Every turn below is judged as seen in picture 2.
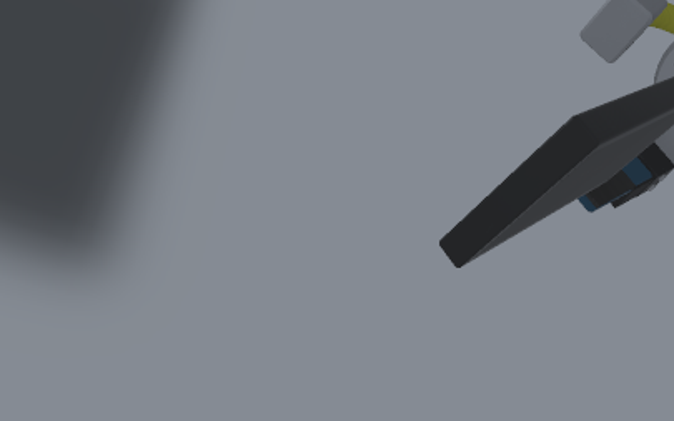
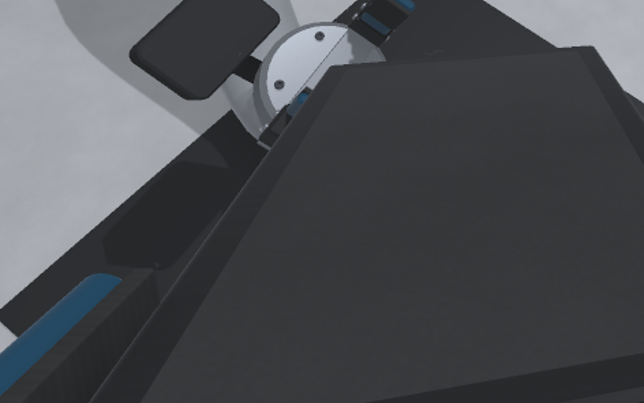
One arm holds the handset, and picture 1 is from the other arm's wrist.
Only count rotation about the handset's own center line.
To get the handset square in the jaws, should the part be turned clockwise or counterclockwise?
Clockwise

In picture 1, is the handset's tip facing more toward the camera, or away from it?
Toward
